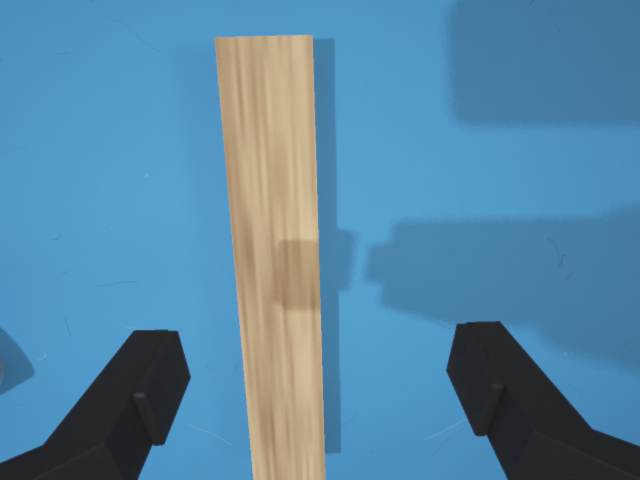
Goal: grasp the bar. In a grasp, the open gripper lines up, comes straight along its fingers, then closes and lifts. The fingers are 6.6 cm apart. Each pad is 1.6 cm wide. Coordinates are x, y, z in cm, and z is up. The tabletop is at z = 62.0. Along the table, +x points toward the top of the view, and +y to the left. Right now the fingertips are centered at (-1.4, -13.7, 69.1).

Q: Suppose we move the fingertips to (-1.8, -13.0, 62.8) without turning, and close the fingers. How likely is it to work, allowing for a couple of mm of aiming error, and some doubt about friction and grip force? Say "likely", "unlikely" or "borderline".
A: likely
